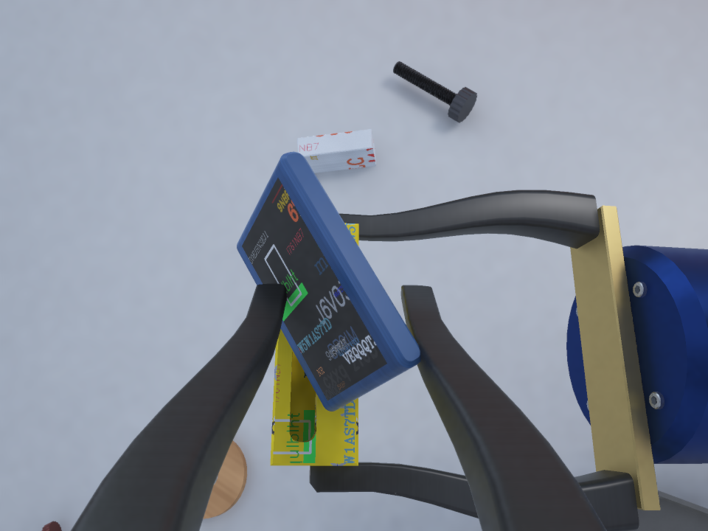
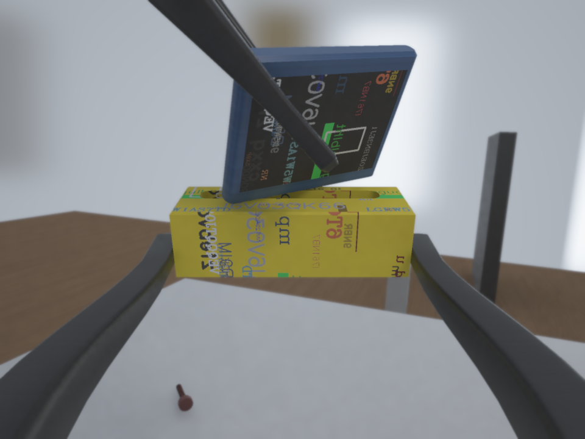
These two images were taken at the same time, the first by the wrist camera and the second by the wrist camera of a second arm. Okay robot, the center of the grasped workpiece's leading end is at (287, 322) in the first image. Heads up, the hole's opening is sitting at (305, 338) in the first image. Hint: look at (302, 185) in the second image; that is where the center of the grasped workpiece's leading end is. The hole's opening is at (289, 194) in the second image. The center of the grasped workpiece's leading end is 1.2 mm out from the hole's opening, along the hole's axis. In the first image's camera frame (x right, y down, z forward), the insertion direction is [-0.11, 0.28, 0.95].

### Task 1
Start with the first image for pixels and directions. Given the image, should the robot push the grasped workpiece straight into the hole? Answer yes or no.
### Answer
No. Swing the grasped workpiece's back end 18° to the left and 10° toward the bottom of the picture, pivoting on its leading end. Roll it 31° clockwise, as seen from its back end. Shift the grasped workpiece 5.2 mm to the right and 4.2 mm toward the bottom of the picture. Then slide it straight in.
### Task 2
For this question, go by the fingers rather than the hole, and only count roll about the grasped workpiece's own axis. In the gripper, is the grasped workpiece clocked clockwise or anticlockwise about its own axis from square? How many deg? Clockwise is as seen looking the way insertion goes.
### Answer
34° anticlockwise
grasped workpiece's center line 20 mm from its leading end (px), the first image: (312, 295)
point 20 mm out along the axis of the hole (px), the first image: (307, 325)
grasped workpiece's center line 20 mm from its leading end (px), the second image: (316, 131)
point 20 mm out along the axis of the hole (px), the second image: (289, 130)
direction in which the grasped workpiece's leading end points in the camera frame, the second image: [-0.18, 0.74, 0.65]
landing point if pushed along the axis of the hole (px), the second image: (302, 189)
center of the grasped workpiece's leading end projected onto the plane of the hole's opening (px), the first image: (287, 323)
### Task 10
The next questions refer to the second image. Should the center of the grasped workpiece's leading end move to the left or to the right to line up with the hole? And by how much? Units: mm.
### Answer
4.1 mm left
